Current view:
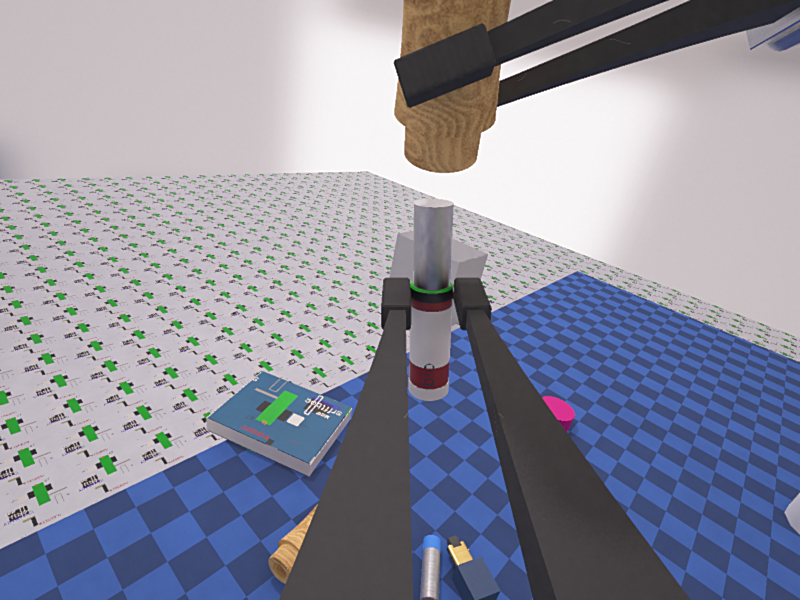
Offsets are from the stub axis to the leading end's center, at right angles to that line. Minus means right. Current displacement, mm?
-2 mm

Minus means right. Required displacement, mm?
2 mm

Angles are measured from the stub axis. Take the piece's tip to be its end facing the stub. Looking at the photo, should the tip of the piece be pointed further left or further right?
It should be pointed further right.

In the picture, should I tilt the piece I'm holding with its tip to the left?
No

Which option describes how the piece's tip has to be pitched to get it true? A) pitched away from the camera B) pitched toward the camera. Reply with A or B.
B

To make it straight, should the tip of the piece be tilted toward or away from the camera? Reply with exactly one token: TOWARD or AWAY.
TOWARD

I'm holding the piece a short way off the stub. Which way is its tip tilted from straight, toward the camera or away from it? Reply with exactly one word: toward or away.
away
